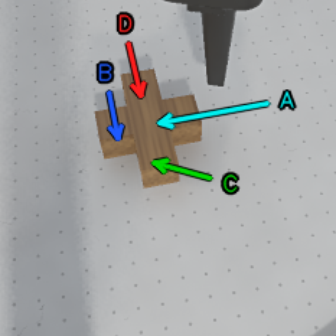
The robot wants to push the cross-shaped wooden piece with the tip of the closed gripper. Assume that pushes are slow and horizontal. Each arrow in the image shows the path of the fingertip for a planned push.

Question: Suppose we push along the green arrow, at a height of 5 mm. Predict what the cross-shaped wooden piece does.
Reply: It slides, and turns clockwise by about 25° (seen from above).
